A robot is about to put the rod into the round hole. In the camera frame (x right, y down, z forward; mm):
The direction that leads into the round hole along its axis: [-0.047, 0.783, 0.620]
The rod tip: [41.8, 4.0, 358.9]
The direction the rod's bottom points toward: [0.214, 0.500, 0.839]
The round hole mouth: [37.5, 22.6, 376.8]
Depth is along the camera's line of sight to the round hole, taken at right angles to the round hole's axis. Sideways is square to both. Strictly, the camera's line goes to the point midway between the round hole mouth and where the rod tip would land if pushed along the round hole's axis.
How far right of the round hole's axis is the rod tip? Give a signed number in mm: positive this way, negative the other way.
3.5

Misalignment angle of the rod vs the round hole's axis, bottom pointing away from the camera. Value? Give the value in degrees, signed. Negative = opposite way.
23

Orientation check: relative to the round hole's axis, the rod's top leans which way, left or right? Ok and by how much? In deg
Left, 11 degrees

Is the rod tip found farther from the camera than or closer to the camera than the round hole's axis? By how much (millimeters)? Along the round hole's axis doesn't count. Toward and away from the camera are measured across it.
Closer, 1.9 mm
